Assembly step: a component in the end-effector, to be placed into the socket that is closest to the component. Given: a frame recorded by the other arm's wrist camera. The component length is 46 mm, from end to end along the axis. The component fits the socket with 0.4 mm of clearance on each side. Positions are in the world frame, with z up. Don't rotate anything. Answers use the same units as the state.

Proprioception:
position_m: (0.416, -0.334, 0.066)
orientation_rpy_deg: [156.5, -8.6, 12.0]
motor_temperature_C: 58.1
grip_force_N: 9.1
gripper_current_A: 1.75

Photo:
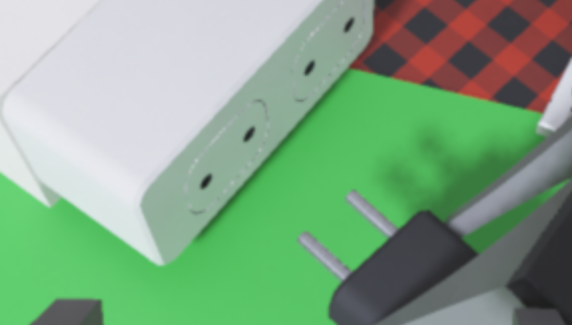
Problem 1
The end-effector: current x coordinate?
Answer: 0.416 m
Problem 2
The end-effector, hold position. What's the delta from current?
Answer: (0.000, 0.000, 0.000)
